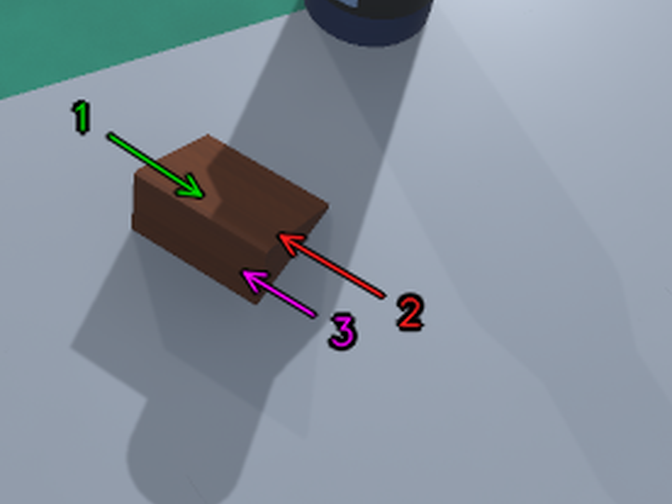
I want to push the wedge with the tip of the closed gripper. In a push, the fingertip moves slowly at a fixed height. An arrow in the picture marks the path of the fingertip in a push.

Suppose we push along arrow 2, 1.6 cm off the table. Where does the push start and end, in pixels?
From [382, 295] to [281, 236]

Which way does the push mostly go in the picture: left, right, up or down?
left

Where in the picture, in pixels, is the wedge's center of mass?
[223, 213]

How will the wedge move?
It slides along with almost no turn.
